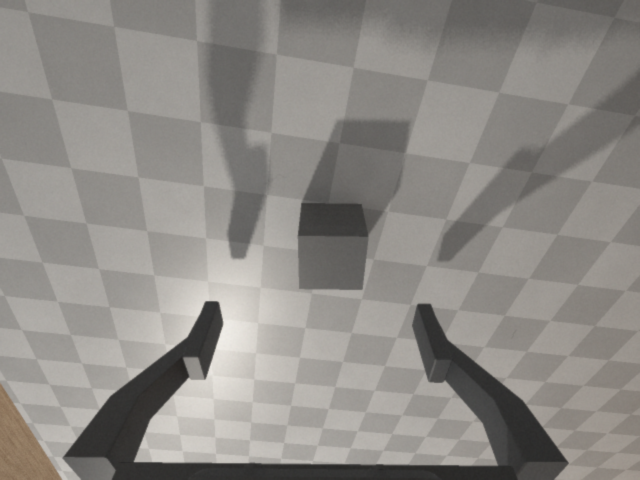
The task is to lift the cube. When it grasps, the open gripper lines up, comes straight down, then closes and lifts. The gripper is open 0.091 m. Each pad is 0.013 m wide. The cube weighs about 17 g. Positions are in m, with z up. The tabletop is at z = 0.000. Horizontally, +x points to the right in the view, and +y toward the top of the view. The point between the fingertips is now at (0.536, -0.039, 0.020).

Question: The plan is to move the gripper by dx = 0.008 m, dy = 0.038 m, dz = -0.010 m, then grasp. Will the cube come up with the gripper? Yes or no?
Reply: Yes

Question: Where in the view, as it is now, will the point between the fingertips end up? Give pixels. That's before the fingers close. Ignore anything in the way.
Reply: (336, 234)
